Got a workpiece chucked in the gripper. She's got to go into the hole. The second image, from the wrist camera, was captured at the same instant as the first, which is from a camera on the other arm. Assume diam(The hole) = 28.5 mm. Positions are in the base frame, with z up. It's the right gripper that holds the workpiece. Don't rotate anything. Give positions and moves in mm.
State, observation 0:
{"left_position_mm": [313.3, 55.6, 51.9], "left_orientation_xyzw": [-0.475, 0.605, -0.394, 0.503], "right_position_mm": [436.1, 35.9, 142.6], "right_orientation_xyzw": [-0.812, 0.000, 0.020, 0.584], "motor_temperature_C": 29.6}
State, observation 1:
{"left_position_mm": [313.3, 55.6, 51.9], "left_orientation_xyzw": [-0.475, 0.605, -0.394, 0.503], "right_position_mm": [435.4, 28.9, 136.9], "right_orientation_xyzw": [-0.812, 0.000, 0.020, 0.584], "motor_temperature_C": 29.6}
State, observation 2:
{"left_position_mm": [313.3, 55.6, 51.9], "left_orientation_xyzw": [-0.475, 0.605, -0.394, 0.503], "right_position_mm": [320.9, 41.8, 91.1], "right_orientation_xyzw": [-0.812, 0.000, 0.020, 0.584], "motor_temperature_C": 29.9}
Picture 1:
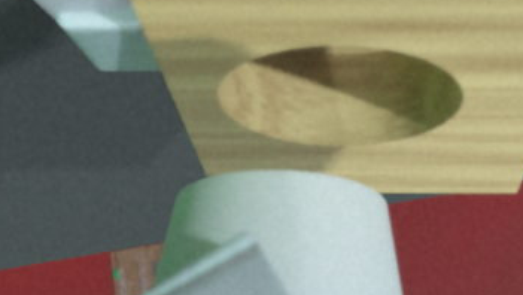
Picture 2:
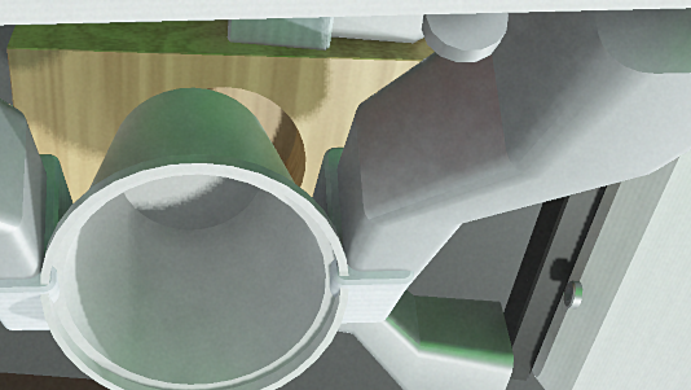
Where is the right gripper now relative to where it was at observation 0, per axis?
[-115.2, 5.9, -51.5]
